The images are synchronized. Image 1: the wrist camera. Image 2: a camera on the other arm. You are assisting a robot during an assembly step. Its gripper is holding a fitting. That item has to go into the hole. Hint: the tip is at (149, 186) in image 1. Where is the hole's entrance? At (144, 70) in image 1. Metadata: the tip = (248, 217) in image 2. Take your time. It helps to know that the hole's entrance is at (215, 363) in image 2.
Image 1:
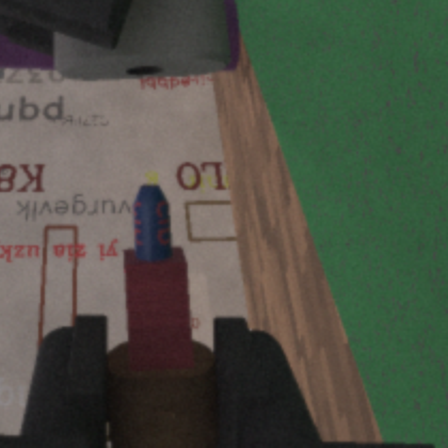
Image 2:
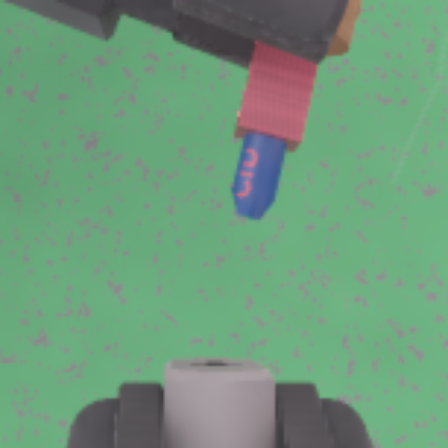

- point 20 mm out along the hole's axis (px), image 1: (151, 184)
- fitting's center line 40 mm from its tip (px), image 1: (163, 427)
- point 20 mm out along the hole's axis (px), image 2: (213, 216)
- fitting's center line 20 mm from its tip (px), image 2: (277, 88)
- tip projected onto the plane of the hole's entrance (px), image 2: (252, 363)
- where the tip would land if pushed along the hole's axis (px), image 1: (142, 77)
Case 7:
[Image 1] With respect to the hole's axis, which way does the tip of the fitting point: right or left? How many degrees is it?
0 deg
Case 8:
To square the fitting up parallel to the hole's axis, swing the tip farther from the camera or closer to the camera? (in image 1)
farther
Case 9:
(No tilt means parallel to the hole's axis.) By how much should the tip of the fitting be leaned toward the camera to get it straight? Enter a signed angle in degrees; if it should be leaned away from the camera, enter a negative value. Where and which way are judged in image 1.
-15°
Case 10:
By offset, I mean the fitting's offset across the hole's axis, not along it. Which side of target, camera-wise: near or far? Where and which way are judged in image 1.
Far.
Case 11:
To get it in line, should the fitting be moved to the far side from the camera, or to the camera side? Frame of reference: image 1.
To the camera side, 5 mm.
